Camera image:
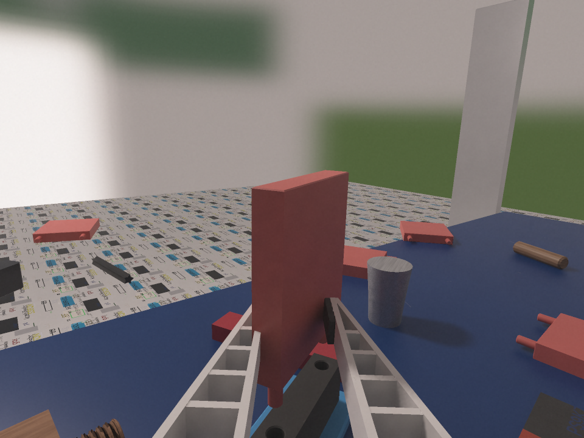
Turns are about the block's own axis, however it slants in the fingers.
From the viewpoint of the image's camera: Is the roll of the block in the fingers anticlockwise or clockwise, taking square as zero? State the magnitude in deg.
27° clockwise
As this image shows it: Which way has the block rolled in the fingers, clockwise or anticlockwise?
clockwise
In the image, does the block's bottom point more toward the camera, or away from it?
away
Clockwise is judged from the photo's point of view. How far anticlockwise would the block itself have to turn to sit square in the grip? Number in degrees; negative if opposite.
27
